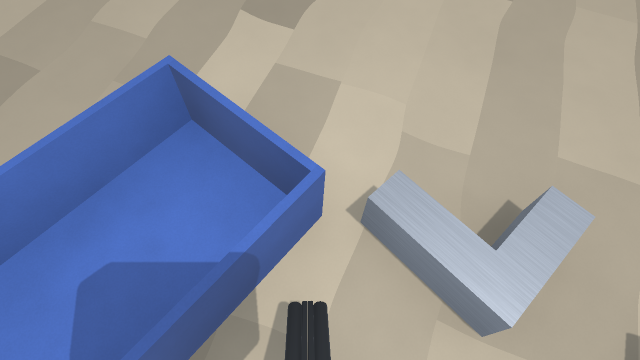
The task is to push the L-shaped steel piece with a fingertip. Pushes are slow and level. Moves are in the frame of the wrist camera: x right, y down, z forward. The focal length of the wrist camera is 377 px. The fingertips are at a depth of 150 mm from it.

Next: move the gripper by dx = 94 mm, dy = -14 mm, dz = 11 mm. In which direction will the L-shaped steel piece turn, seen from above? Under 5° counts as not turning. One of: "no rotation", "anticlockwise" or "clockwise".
anticlockwise
